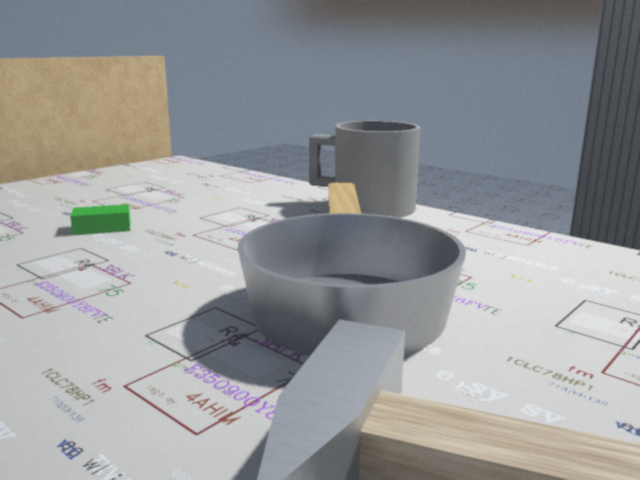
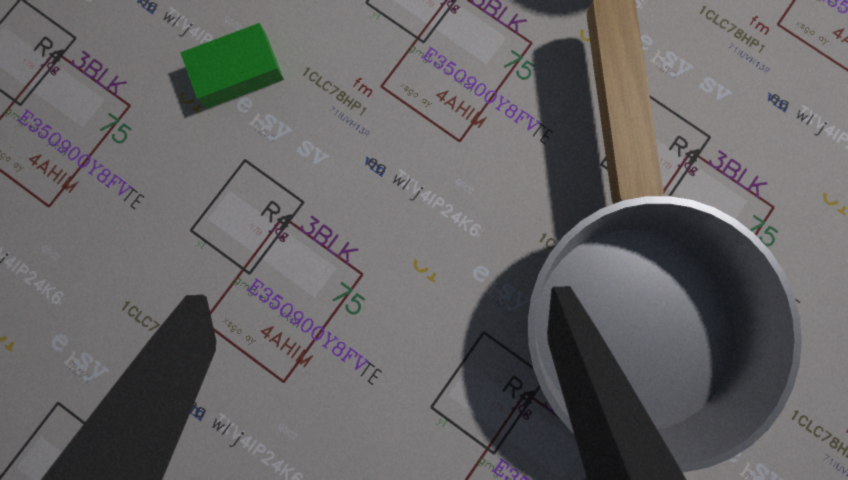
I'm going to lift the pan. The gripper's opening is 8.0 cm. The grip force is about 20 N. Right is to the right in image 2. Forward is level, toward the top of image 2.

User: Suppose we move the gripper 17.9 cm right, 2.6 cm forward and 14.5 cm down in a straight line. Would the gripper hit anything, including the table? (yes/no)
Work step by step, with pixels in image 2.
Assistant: Path of the gripper's tip: [380, 315] to [776, 258]
Height above the table: 19.7 cm to 5.2 cm
Nothing is in the way.
Answer: no
